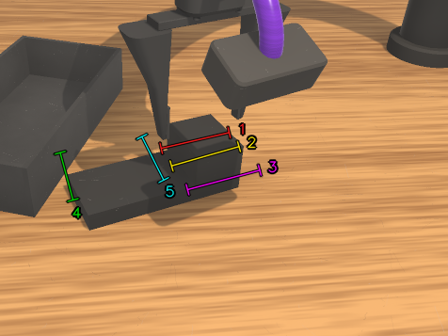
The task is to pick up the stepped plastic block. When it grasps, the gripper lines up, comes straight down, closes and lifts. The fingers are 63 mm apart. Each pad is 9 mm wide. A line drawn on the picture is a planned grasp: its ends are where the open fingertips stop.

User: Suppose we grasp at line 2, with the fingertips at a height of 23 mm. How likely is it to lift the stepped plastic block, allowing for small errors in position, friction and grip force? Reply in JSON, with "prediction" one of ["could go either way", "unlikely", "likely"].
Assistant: {"prediction": "likely"}
